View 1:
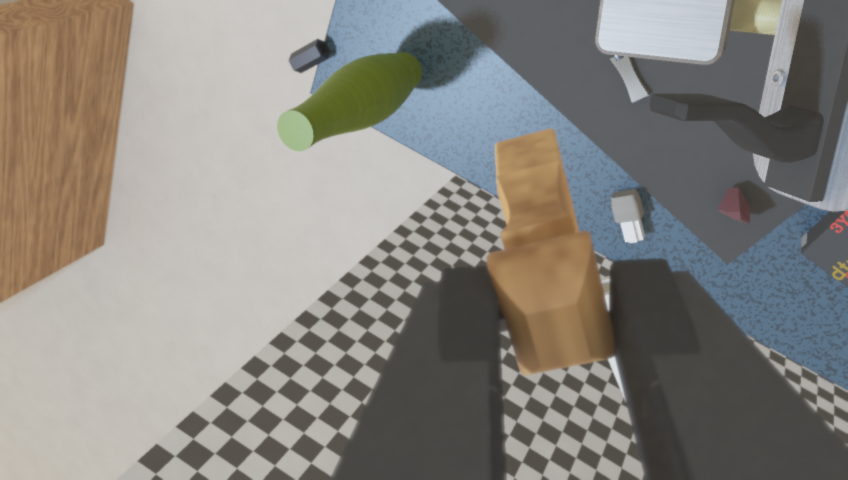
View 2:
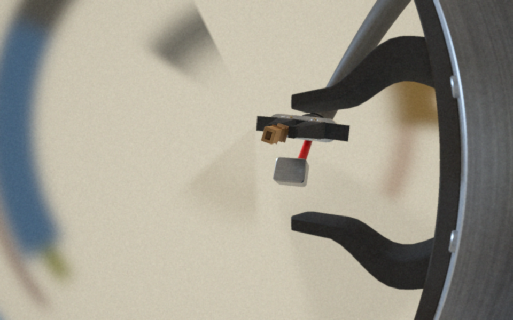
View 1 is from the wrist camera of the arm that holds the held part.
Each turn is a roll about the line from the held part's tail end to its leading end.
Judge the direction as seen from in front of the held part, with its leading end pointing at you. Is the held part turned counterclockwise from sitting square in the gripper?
No

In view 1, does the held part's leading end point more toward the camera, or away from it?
Away

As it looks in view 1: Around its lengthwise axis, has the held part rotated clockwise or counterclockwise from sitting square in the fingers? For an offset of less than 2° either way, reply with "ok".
Counterclockwise

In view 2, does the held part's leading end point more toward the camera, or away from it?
Toward
